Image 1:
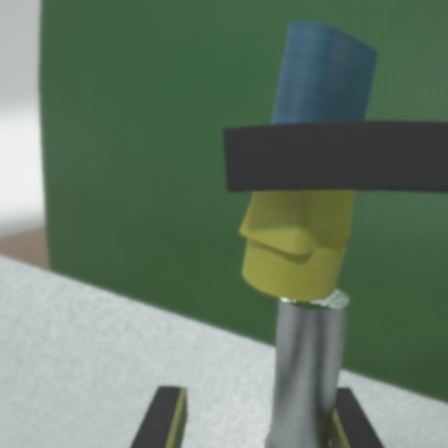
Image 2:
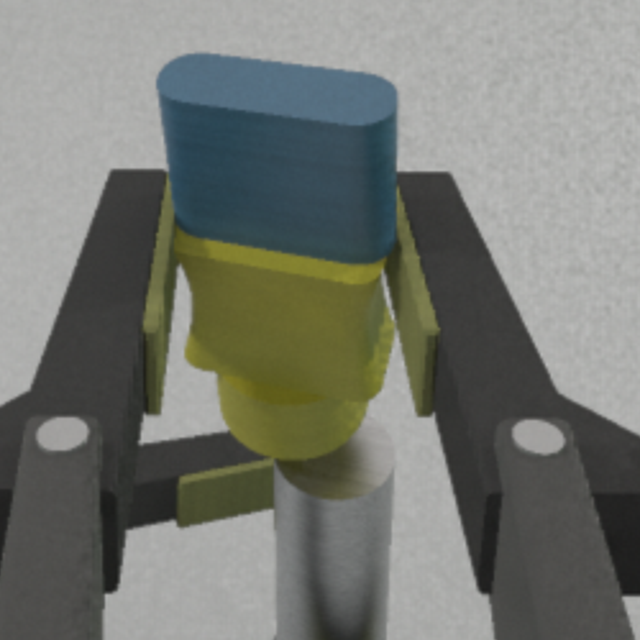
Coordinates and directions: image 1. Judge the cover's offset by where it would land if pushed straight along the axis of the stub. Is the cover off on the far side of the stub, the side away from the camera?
No
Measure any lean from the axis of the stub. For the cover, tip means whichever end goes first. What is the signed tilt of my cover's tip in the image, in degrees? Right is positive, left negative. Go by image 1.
-8°
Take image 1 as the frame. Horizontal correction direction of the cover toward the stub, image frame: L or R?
R
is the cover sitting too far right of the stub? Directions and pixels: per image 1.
no
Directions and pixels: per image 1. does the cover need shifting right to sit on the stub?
yes
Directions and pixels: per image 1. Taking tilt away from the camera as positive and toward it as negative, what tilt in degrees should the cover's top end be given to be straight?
+4°
